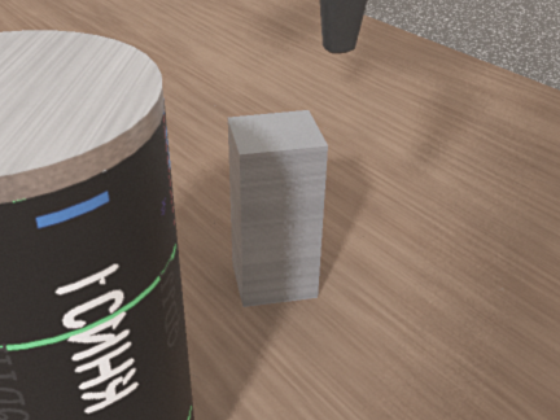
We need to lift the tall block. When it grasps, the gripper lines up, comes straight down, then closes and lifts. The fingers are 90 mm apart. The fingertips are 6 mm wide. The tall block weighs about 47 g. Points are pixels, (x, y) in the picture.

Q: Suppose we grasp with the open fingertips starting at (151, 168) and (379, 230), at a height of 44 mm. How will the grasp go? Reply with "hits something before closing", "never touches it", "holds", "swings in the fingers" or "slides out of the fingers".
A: slides out of the fingers
